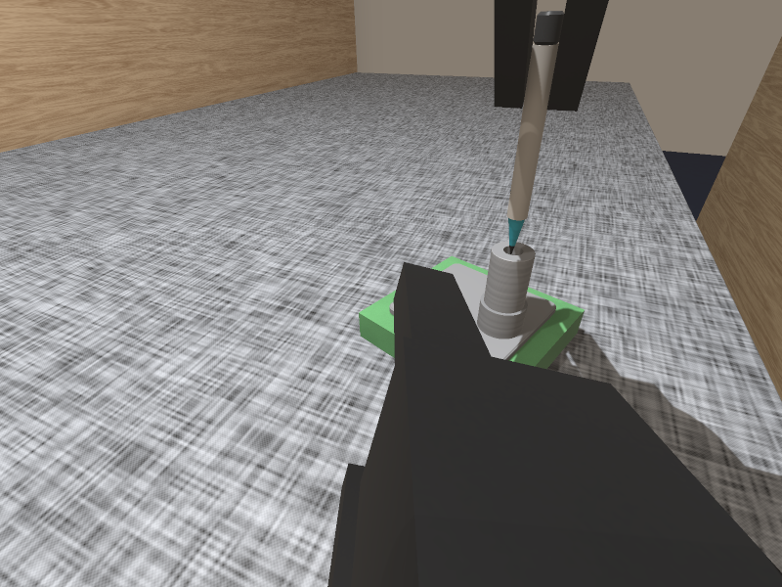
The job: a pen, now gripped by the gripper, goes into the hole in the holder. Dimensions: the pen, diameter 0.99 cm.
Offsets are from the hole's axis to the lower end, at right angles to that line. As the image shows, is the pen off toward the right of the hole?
No

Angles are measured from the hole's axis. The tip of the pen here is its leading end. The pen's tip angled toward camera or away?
away

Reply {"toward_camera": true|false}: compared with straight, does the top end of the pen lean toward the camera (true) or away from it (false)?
{"toward_camera": true}

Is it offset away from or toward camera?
Toward
